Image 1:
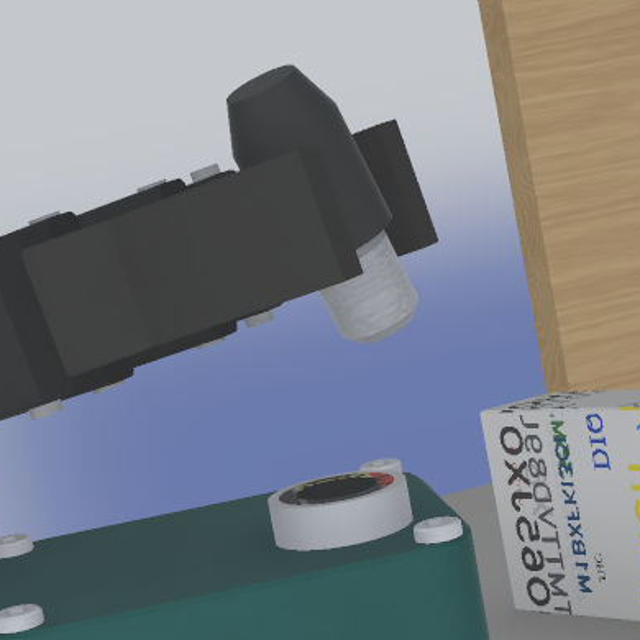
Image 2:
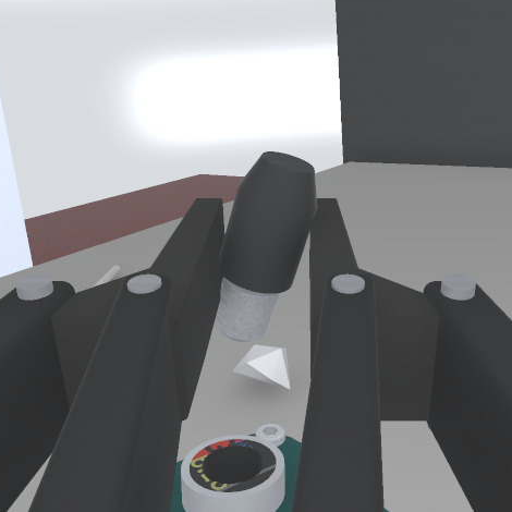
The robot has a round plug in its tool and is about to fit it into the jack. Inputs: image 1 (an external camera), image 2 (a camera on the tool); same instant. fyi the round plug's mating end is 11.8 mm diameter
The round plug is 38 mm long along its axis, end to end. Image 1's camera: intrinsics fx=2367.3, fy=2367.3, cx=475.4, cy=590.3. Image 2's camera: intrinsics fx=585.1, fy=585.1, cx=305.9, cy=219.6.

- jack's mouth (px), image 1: (336, 488)
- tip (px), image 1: (385, 327)
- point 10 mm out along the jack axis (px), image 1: (324, 421)
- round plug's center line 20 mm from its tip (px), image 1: (321, 201)
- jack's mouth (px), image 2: (233, 463)
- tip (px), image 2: (238, 330)
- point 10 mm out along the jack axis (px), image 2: (231, 417)
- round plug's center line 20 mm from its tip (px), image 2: (263, 246)
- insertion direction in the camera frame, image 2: [0.00, 0.98, 0.20]
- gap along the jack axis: 22.6 mm
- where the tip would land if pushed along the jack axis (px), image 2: (240, 428)
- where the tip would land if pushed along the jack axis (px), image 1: (413, 484)

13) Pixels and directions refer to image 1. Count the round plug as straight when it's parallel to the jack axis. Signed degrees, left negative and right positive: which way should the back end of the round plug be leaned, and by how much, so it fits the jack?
+16.6°

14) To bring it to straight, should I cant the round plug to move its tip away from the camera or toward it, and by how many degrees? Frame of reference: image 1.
Tip toward the camera, 10.2°

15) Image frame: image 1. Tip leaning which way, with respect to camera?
Away from the camera.

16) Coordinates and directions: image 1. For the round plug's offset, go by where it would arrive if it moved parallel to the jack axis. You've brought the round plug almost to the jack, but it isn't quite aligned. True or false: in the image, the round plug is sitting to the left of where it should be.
False

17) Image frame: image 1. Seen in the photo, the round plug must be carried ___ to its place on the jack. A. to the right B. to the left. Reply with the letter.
B

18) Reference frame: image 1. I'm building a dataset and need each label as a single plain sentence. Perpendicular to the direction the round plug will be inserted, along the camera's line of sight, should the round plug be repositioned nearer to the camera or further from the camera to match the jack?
It should be repositioned further from the camera.

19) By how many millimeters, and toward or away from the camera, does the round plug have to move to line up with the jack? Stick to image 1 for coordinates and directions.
6.2 mm away from the camera.

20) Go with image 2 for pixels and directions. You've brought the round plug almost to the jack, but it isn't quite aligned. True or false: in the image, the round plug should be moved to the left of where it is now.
True

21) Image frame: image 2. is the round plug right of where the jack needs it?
yes
